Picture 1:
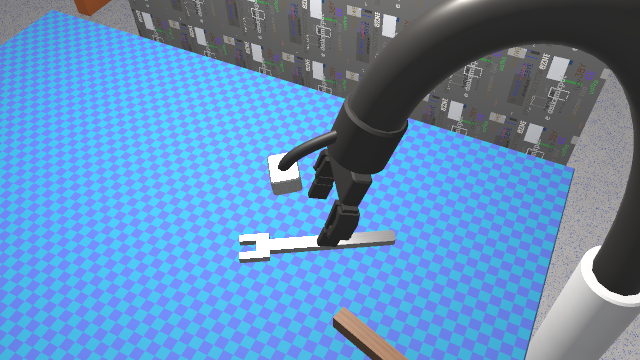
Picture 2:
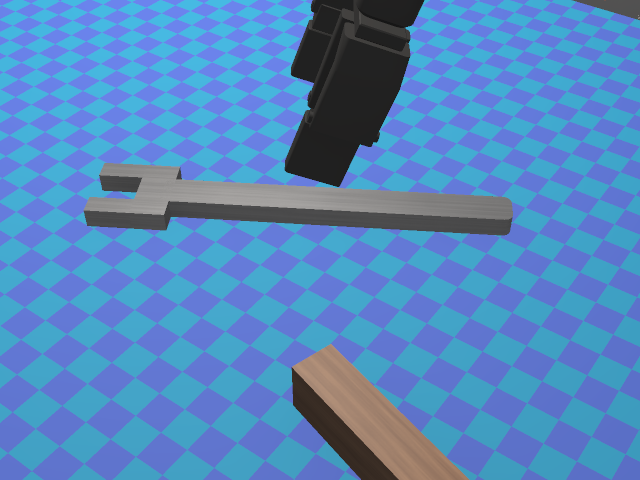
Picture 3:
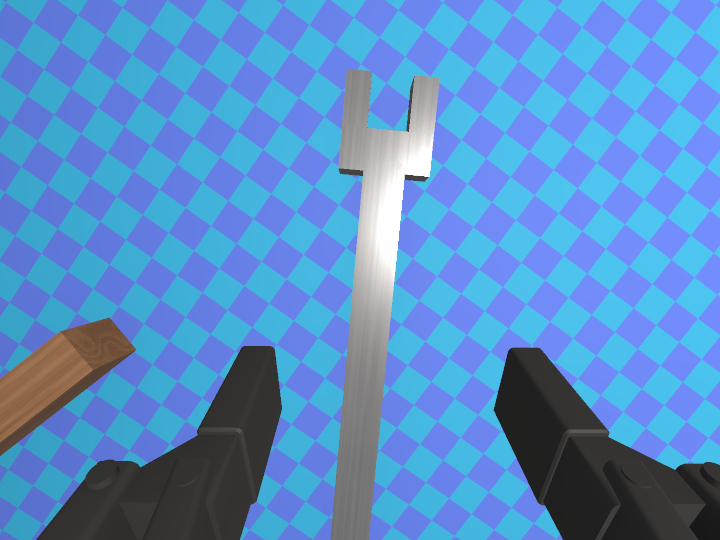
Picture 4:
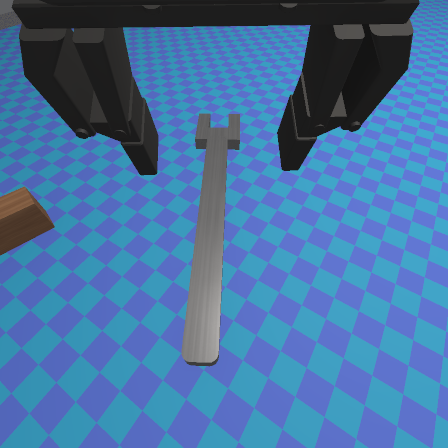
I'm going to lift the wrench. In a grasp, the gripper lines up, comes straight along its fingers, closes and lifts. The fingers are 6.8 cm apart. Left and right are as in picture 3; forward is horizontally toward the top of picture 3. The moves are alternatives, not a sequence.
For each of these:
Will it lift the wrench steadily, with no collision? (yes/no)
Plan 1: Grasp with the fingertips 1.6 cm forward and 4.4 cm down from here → yes
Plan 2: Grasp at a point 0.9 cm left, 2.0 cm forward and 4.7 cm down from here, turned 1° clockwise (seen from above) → yes
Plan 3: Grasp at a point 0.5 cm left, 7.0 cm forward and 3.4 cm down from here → no
